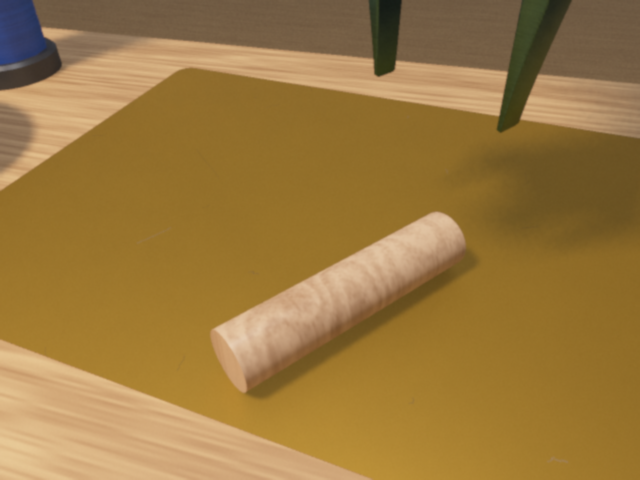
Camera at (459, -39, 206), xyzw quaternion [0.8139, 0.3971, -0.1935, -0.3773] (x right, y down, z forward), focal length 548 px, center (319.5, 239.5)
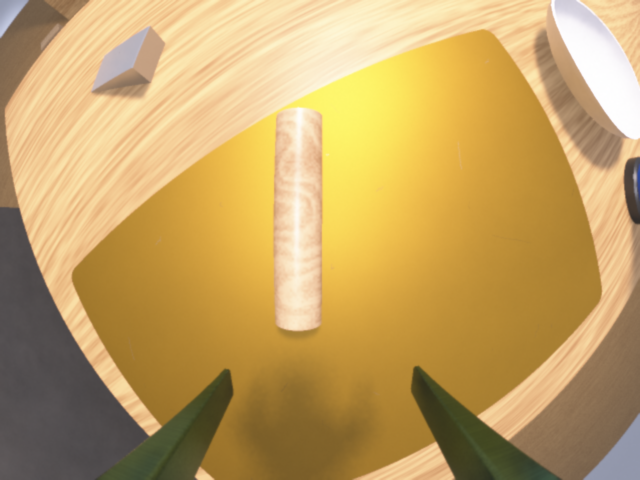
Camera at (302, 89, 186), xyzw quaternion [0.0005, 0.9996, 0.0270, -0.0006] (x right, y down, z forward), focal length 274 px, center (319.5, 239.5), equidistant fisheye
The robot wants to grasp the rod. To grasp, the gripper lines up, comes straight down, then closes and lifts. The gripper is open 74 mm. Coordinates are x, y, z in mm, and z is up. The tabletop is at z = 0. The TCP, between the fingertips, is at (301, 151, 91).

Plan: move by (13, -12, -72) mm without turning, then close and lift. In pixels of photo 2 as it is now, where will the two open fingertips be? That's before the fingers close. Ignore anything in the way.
(243, 305) and (358, 304)

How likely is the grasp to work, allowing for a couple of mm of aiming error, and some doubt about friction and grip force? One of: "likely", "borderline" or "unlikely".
borderline

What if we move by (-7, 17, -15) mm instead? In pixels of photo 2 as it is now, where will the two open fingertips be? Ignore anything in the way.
(258, 395) and (412, 390)

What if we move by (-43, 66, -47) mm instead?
(329, 427) and (437, 415)

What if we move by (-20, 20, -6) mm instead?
(283, 412) and (442, 400)

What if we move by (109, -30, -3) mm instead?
(57, 289) and (153, 301)

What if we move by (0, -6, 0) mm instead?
(230, 368) and (413, 366)

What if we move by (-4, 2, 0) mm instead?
(241, 386) and (420, 381)

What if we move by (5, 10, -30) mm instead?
(240, 366) and (382, 365)
